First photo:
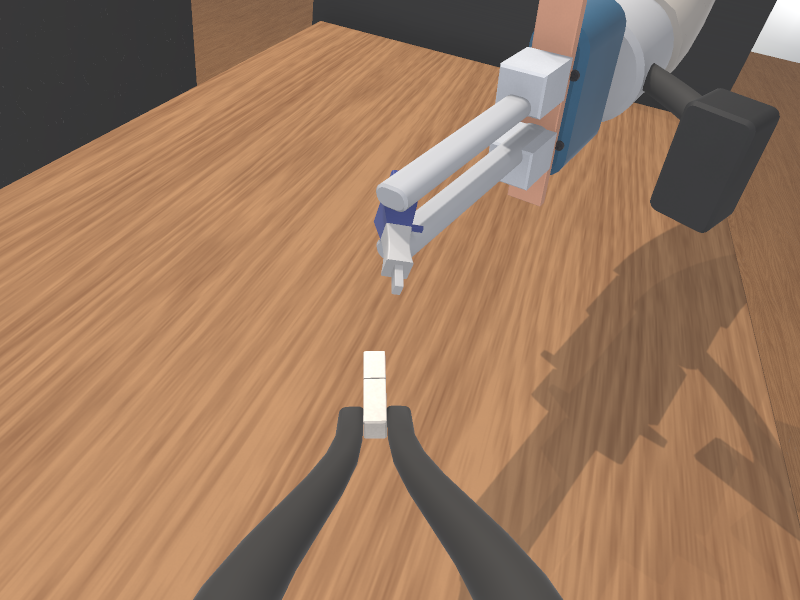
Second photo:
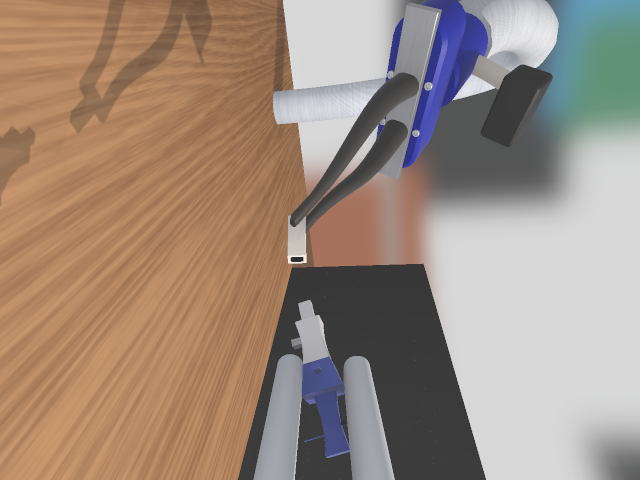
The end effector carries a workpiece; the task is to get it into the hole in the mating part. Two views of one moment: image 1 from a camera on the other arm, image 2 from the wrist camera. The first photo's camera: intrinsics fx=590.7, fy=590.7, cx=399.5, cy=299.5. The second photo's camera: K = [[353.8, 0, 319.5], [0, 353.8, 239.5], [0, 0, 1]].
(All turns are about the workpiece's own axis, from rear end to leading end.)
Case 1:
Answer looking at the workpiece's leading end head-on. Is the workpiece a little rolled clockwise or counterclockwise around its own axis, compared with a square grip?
clockwise
